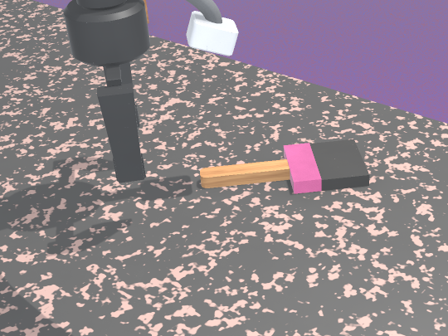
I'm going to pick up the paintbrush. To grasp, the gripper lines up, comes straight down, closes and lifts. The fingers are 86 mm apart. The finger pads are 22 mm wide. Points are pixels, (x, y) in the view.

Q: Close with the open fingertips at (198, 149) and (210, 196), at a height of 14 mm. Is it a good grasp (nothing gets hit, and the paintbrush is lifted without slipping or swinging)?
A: No.
